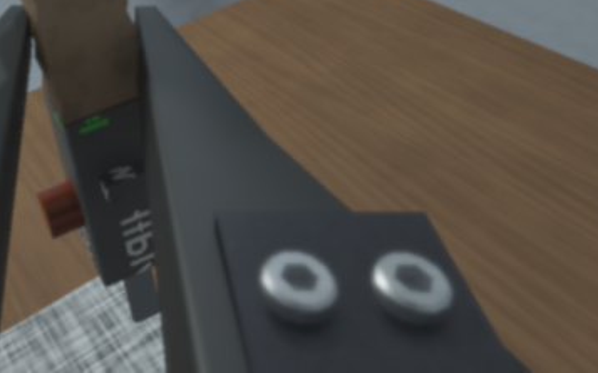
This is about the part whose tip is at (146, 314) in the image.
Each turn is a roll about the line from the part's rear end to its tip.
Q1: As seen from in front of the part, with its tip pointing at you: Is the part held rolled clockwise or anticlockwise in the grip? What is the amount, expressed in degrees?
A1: 19 deg clockwise

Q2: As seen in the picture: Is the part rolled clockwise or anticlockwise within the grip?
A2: anticlockwise

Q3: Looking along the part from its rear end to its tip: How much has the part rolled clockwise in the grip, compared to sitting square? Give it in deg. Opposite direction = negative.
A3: -19
